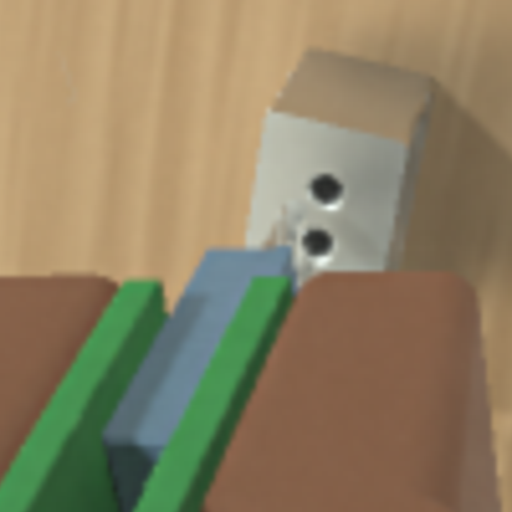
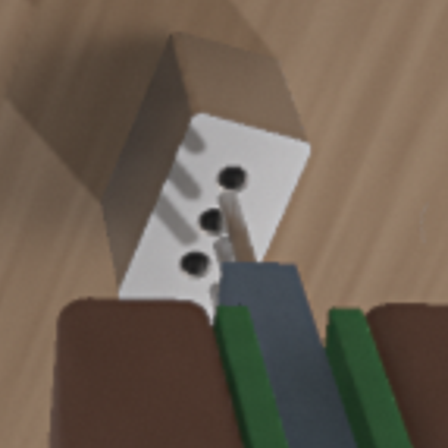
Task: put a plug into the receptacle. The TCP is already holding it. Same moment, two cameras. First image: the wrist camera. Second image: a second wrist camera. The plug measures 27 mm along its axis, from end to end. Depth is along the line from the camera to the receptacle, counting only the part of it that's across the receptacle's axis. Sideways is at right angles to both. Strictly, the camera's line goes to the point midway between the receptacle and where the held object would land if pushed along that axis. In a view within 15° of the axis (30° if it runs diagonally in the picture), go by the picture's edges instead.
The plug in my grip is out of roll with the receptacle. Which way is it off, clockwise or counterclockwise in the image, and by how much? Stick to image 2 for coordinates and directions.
Counterclockwise, by 16.1°.

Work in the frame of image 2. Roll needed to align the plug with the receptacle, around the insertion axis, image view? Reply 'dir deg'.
cw 16.1
